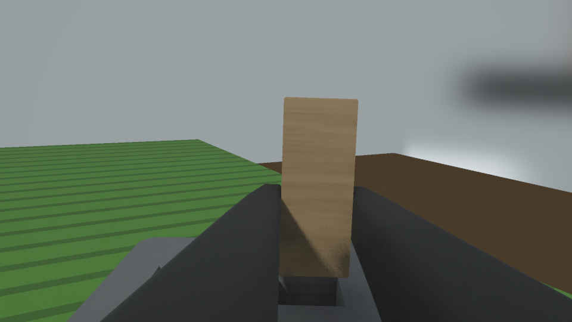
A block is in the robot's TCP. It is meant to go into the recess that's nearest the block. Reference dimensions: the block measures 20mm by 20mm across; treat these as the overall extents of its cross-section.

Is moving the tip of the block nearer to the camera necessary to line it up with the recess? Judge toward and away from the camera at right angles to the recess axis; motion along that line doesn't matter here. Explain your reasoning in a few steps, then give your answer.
Tip at (311, 264), recess at (308, 284)
Gap along the axis ≈ 9.3 mm
Pushed straight in, it lands at (310, 291)
Its miss has a component of 6.8 px nearer to the camera
Scale that way ≈ 1.51 px/mm
Offset = 6.8 / 1.51 = 4.5 mm
Answer: no
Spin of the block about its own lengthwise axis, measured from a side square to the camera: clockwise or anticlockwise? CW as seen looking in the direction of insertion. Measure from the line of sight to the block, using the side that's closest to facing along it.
anticlockwise
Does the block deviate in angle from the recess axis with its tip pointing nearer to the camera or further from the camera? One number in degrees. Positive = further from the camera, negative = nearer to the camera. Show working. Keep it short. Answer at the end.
If it were straight, the block would be seen about 66° from end-on
It's seen about 68° from end-on
Its upper end leans 68 - 66 = 2° further from the camera, so its tip points nearer to the camera
Answer: -2
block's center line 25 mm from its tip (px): (314, 184)
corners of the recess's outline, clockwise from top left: (275, 269), (337, 270), (346, 303), (274, 301)
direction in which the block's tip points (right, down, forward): [-0.03, 0.99, 0.15]
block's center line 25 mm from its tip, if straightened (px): (315, 185)
